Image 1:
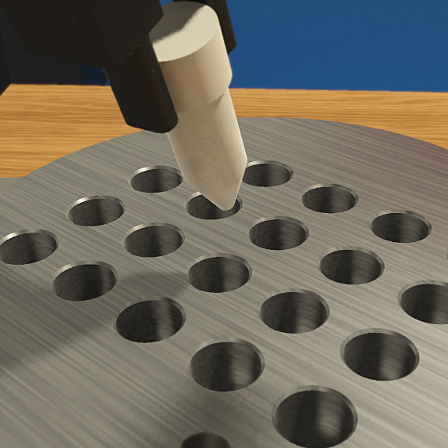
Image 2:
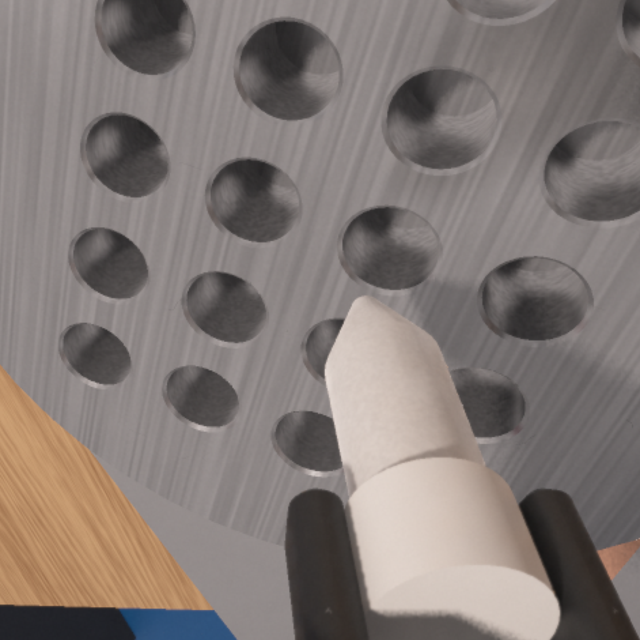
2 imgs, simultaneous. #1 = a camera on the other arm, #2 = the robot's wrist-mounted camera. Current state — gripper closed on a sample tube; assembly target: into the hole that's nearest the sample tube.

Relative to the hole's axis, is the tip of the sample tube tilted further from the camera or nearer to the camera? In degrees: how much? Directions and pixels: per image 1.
further, 17°
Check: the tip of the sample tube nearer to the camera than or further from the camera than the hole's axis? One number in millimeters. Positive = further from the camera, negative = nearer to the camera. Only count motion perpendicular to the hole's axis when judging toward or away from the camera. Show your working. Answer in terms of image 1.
Image 1: tip at [226, 204], hole at [218, 272]
Image 2: tip at [365, 306], hole at [388, 252]
Let g be the gap along the axis, d the offset away from image 1's camera, and s the offset to the right in image 1
s ≈ 3.1 mm
In image 1 it looks 18.2 mm out along the axis: 0.81 g + 0.58 d = 18.2
In image 2 it looks -1.0 mm across the axis (right is positive): -0.77 d - 0.64 s = -1.0
Solving: g = 23.4 mm, d = -1.3 mm
Answer: -1.3
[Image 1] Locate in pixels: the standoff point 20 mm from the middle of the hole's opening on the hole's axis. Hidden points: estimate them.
[215, 212]
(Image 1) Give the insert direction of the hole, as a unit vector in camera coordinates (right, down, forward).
[0.02, 0.84, 0.54]
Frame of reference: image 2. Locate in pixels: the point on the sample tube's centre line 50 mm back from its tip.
[441, 566]
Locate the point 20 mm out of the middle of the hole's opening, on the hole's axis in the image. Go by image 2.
[369, 311]
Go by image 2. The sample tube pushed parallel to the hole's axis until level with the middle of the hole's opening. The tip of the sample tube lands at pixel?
[388, 236]
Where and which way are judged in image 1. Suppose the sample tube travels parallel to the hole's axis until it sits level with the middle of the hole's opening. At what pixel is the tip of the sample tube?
[229, 274]
